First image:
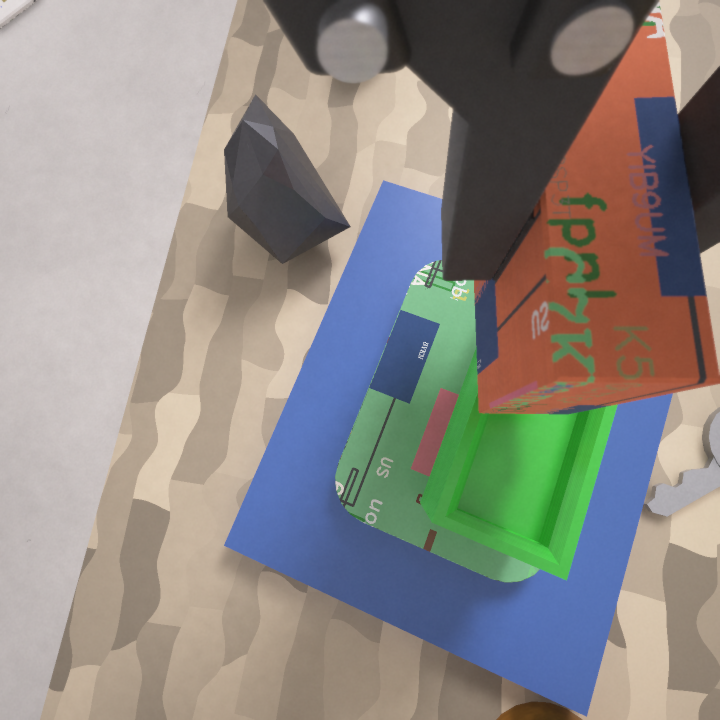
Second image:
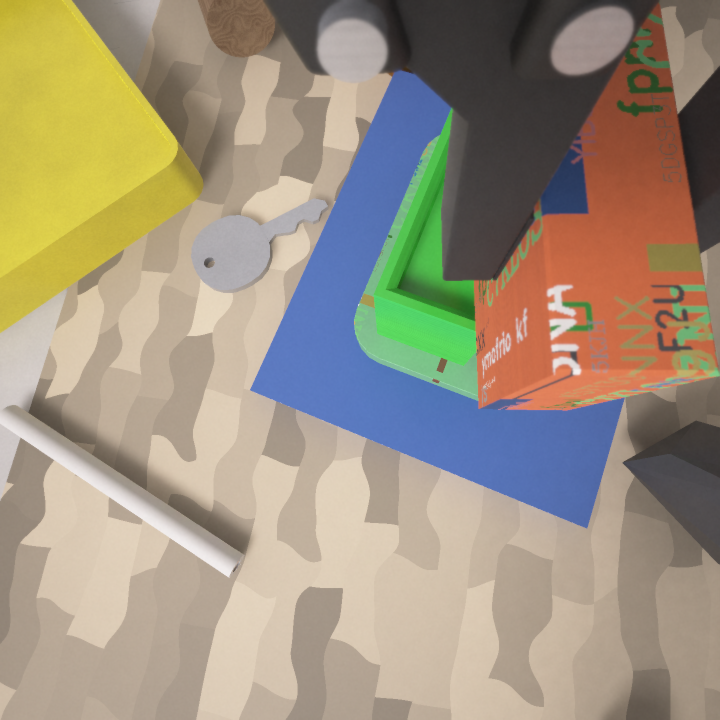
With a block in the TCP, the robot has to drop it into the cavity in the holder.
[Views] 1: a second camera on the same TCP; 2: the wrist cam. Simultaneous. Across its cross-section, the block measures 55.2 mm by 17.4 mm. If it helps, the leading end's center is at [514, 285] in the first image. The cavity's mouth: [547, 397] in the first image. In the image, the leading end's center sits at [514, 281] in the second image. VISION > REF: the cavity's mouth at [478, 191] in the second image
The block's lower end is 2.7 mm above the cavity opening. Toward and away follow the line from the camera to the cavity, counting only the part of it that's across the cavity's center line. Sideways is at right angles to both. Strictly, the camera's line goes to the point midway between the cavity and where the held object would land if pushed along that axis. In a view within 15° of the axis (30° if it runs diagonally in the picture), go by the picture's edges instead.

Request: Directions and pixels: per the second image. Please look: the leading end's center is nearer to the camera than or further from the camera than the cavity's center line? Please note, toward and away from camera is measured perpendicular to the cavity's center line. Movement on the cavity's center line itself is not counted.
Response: nearer

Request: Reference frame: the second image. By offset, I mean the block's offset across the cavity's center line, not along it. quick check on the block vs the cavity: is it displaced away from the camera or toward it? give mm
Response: toward the camera, 18.6 mm

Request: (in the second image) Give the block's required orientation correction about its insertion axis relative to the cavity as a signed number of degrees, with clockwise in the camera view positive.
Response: 21°

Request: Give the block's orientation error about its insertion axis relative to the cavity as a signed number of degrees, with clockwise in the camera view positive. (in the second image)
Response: -21°

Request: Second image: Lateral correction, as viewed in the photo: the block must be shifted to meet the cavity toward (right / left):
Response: Left

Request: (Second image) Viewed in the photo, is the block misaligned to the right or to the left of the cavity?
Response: Right

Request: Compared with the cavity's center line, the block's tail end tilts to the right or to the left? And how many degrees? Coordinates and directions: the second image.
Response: 0°

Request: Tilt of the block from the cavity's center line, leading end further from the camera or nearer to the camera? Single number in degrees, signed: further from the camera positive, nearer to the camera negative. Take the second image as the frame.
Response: 0
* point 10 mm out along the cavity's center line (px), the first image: [566, 390]
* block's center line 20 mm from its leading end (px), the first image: [548, 240]
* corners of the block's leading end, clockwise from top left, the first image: [471, 175], [544, 173], [563, 412], [480, 410]
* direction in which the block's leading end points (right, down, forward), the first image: [0.06, 0.21, 0.98]
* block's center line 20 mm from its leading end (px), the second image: [548, 236]
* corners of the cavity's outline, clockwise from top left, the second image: [478, 84], [553, 105], [477, 313], [396, 284]
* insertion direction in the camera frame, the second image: [0.06, 0.21, 0.98]
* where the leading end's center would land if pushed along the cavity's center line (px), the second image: [510, 286]
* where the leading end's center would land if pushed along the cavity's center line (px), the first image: [510, 290]

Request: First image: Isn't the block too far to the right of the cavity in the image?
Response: No

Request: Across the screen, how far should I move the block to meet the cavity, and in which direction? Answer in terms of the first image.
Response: 5.7 mm to the right
